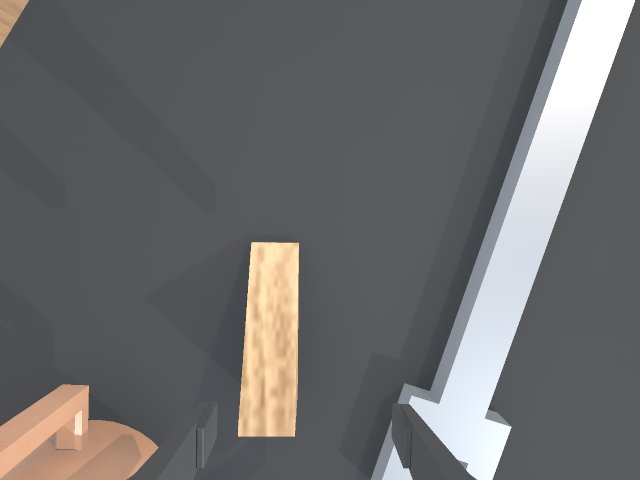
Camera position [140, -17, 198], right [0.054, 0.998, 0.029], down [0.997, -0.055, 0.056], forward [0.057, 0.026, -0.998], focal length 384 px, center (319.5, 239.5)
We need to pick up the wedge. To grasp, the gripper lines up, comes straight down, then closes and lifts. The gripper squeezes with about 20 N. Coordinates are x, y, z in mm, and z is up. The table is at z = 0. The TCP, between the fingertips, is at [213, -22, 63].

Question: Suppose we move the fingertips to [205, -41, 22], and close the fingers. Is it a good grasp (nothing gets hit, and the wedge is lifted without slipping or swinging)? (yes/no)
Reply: yes

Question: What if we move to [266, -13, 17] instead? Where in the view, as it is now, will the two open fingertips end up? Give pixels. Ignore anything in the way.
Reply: [266, 475] and [394, 475]

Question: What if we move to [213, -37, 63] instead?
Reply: [176, 421] and [351, 422]

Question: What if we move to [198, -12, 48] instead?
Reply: [250, 362] and [408, 363]
